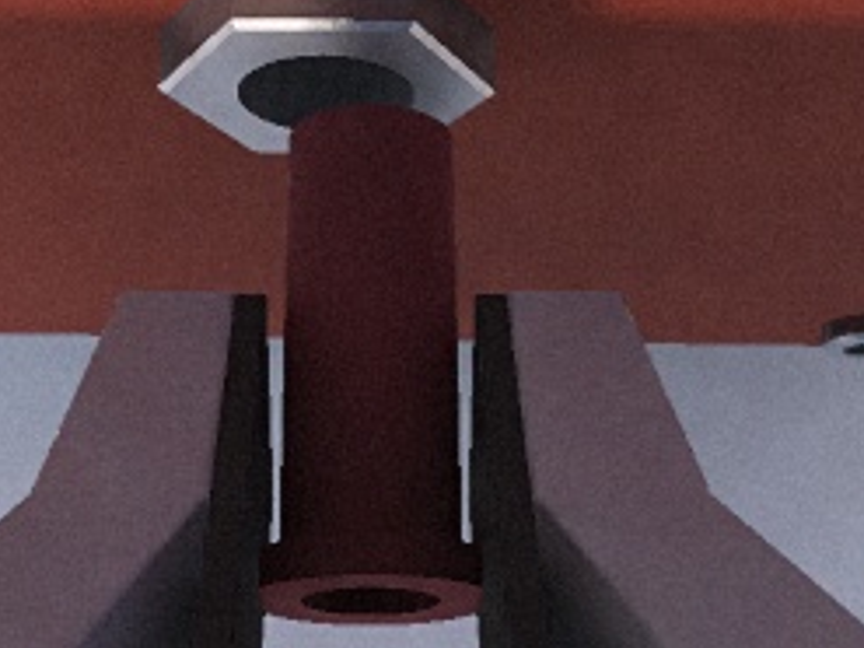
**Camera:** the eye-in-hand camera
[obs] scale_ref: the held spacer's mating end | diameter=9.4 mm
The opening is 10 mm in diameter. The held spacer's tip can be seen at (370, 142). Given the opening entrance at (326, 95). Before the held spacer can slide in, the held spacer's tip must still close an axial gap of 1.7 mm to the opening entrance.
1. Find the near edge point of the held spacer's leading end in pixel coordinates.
(372, 104)

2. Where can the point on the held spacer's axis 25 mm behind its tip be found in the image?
(370, 585)

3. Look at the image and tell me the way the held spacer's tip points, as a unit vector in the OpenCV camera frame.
[0.00, -0.90, 0.44]

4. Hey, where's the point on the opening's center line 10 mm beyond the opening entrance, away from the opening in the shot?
(321, 263)

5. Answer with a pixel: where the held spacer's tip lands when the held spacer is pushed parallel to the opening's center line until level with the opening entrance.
(371, 115)

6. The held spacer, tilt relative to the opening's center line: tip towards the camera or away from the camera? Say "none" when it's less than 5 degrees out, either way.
none

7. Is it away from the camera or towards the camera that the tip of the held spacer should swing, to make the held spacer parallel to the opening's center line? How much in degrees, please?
Towards, 2 degrees

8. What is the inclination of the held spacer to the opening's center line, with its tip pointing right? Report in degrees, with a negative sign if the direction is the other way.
-1

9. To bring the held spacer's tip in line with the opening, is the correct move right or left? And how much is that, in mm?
Left, 2.6 mm

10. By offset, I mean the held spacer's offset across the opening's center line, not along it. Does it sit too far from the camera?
Yes.

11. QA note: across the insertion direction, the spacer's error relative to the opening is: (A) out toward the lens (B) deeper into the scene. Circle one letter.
B

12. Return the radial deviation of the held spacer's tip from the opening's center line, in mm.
3.6 mm
